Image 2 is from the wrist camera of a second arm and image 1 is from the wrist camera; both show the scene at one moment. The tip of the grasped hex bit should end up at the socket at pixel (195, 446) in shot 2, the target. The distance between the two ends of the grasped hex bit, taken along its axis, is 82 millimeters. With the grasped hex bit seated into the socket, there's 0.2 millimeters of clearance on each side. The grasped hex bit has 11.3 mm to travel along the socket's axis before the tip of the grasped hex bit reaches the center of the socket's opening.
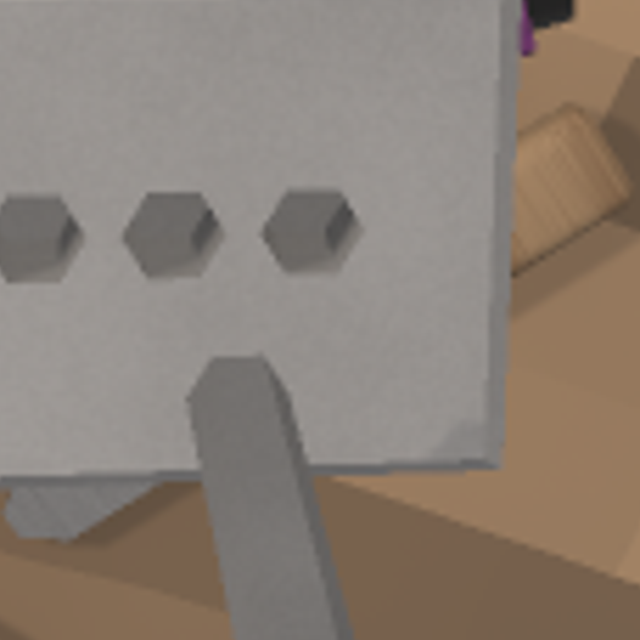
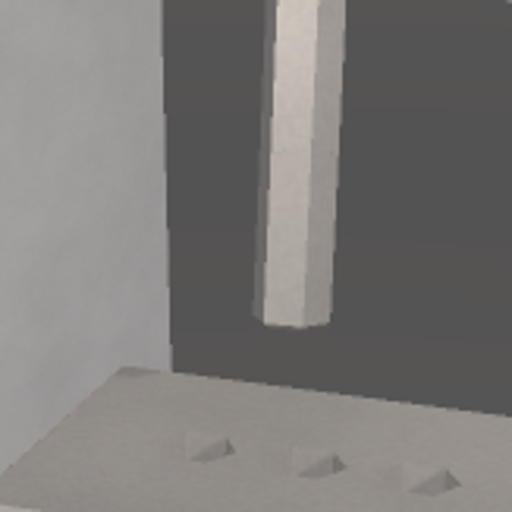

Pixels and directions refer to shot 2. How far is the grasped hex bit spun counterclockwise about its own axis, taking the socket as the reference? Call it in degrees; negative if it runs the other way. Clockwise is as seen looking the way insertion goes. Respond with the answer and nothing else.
0
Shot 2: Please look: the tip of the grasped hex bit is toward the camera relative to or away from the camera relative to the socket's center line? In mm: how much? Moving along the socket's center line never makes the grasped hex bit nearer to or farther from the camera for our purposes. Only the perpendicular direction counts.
away, 7.0 mm
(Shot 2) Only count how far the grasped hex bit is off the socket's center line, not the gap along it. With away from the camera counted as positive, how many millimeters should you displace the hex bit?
-7.0 mm
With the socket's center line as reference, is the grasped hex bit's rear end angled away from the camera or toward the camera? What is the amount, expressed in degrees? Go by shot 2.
away, 6°
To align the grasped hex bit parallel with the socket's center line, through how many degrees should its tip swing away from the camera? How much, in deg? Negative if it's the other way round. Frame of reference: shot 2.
+6
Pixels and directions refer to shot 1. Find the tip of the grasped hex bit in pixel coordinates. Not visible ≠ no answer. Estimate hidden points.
(236, 393)
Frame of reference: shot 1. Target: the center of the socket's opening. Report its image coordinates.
(312, 232)
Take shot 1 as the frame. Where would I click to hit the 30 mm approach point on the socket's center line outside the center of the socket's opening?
(358, 378)
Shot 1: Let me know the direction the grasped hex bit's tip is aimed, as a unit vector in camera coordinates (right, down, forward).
[-0.15, -0.42, 0.90]
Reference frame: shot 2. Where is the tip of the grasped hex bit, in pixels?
(291, 323)
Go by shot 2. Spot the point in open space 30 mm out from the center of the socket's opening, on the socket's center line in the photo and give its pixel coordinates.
(206, 155)
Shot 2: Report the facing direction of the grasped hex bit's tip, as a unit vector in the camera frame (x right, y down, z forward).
[-0.04, 0.99, 0.16]
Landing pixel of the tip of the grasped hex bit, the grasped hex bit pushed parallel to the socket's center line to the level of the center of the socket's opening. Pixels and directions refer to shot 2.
(285, 426)
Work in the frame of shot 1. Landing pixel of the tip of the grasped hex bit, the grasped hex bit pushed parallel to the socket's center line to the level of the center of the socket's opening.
(224, 337)
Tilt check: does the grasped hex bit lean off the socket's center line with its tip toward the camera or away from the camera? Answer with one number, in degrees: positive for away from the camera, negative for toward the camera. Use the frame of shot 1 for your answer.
-6
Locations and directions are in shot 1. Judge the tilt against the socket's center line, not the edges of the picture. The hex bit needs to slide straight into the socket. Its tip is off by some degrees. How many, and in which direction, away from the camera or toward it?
6 degrees, toward the camera.
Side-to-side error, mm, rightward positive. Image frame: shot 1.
-9.3 mm
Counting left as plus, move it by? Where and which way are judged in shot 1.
-9.3 mm
